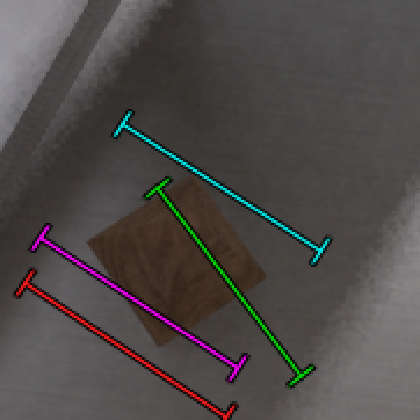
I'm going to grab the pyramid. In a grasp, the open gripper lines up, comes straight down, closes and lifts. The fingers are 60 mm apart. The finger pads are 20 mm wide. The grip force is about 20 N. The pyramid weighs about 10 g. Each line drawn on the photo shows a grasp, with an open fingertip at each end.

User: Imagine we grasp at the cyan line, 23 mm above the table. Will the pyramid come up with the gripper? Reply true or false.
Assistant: false
